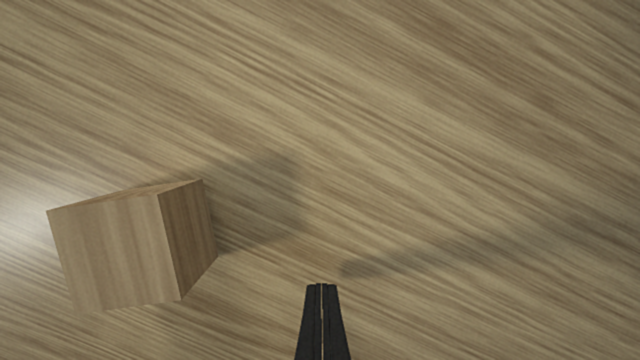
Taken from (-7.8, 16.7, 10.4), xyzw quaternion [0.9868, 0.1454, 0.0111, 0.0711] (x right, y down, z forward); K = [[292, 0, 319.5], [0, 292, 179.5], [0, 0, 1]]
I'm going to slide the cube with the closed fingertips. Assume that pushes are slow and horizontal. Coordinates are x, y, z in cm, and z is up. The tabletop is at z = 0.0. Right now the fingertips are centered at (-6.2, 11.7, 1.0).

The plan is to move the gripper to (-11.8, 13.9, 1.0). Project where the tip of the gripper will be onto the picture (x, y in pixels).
(177, 185)

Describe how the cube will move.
It slides, and turns counterclockwise by about 30° (seen from above).
